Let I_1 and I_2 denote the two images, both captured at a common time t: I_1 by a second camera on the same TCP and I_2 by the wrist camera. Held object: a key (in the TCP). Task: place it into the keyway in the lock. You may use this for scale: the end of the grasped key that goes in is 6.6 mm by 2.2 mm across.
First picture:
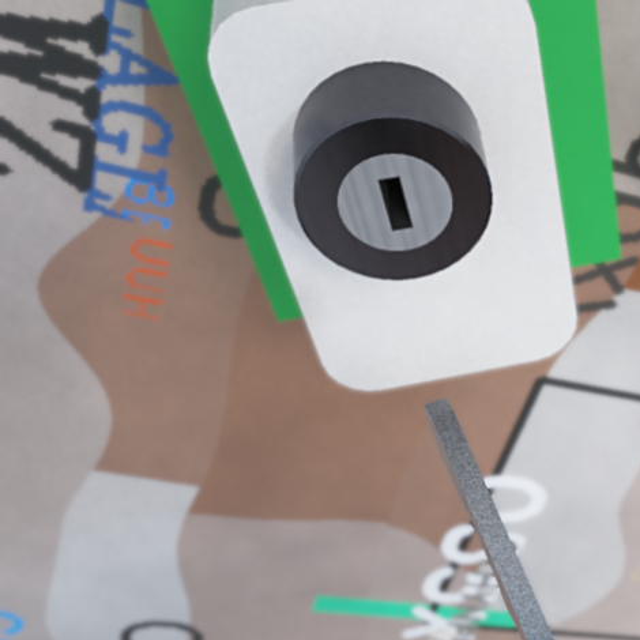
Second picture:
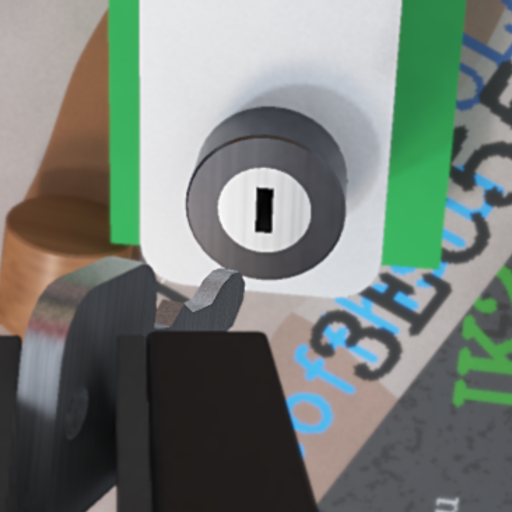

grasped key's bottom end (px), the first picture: [435, 406]
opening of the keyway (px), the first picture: [395, 203]
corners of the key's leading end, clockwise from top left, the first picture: [423, 405], [444, 397], [446, 408], [425, 415]
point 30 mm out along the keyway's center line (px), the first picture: [415, 381]
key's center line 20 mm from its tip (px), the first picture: [511, 581]
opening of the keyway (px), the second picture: [264, 210]
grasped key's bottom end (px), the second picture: [235, 289]
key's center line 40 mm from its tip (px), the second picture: [86, 387]
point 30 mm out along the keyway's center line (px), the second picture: [243, 321]
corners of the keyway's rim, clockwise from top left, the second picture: [256, 186], [274, 188], [272, 233], [254, 232]
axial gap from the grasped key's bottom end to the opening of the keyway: 0.0298 m
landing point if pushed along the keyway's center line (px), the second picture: [257, 184]
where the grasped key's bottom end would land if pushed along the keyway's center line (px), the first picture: [412, 230]

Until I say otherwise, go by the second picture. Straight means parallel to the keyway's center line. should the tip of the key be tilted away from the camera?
no

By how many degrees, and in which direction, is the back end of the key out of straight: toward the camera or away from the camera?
14°, toward the camera

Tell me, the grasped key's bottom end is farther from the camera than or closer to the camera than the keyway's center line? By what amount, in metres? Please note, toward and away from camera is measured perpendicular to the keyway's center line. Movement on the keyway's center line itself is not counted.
closer, 0.0036 m

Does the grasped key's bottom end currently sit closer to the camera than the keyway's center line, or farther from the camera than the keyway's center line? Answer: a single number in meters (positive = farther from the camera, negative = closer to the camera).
-0.0036

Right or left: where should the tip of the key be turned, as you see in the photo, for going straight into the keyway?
left

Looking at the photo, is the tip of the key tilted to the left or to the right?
To the right.

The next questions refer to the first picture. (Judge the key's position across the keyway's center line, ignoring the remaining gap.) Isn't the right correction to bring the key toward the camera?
Yes

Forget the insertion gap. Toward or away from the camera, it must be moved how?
Toward the camera

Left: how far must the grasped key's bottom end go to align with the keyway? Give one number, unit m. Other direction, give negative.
0.0015

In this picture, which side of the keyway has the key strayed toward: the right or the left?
It has strayed toward the right.
